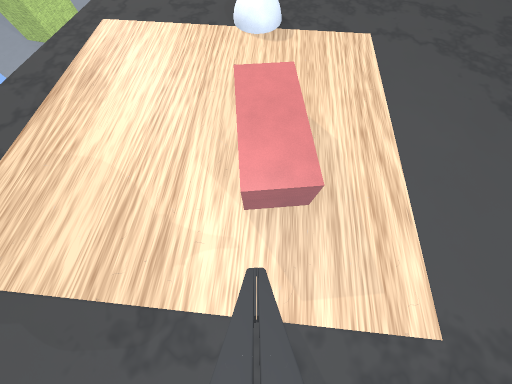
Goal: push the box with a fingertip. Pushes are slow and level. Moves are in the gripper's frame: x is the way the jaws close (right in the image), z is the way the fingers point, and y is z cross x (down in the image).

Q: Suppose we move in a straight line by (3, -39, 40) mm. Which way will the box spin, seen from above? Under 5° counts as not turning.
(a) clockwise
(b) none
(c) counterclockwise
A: b

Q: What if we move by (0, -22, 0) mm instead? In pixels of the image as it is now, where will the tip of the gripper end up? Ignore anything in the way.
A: (255, 240)

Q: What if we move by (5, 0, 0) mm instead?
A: (265, 270)

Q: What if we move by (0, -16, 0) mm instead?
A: (255, 249)
